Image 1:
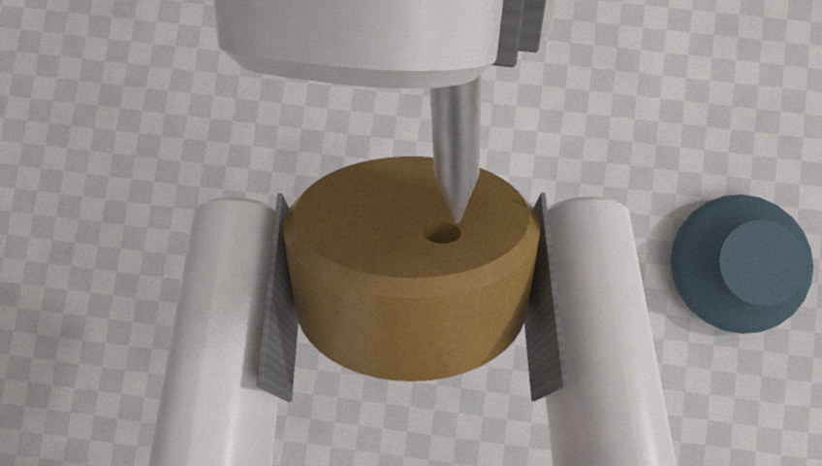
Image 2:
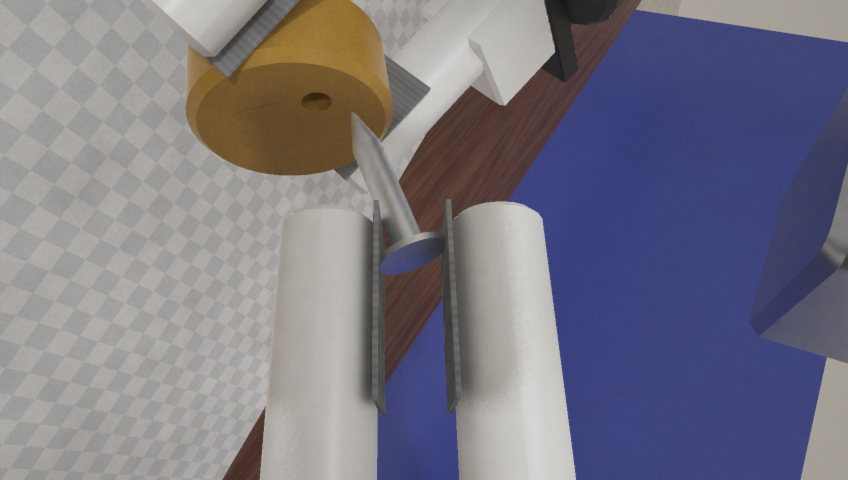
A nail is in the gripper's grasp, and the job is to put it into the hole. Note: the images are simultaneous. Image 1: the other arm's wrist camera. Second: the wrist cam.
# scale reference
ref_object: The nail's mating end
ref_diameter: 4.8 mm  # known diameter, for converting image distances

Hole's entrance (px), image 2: [316, 102]
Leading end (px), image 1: [457, 221]
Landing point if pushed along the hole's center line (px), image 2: [348, 83]
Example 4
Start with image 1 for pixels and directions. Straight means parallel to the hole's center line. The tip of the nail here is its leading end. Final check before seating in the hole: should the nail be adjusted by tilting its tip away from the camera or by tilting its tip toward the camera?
It should be adjusted by tilting its tip 12° toward the camera.
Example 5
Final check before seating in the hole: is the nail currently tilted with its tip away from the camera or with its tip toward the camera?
It is tilted with its tip 12° away from the camera.
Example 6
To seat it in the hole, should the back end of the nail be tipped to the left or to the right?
right
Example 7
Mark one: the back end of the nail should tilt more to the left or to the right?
right
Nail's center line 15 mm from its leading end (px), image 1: [455, 108]
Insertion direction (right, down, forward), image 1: [0.00, 0.84, 0.55]
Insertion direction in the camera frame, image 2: [-0.16, -0.90, 0.40]
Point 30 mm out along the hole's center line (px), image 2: [333, 261]
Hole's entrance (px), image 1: [441, 232]
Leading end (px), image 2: [352, 113]
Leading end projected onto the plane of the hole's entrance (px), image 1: [454, 263]
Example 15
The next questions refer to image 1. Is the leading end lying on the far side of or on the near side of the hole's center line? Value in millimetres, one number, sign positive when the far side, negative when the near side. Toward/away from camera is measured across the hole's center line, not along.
-7
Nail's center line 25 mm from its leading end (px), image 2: [407, 243]
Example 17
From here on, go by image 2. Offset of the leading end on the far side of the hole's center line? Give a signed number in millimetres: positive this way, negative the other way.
-4
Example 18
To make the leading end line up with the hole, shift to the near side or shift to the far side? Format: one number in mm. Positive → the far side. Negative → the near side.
4
